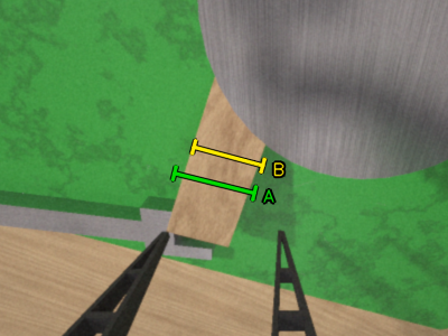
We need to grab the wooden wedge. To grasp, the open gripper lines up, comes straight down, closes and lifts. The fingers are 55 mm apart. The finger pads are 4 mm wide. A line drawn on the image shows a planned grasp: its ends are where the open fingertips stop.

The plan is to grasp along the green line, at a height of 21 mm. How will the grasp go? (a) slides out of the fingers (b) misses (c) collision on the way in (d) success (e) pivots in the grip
d
